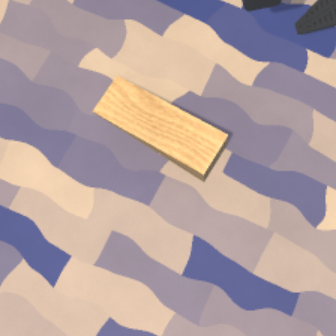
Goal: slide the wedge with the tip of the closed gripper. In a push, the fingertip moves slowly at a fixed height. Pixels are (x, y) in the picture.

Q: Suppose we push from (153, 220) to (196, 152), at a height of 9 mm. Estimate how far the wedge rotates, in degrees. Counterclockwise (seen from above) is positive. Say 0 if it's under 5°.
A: 34
